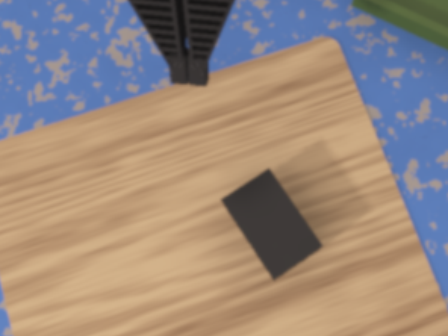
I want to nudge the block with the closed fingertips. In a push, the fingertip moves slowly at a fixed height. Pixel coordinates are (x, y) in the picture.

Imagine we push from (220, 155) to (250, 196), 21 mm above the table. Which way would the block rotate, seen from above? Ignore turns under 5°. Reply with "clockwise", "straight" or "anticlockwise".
straight
